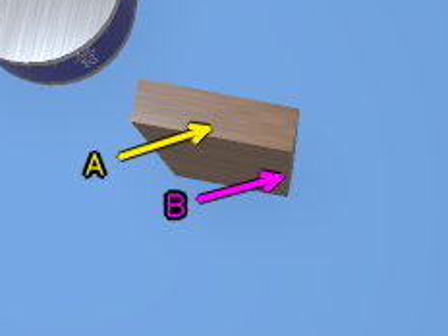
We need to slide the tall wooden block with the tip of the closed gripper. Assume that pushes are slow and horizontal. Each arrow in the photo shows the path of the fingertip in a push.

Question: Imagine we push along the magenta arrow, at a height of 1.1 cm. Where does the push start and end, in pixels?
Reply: From (200, 199) to (279, 177)

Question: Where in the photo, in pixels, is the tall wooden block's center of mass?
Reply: (226, 148)

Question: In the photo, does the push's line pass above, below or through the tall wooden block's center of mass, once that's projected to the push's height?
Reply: Below it

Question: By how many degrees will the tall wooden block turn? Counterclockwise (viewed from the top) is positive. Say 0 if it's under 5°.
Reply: 16
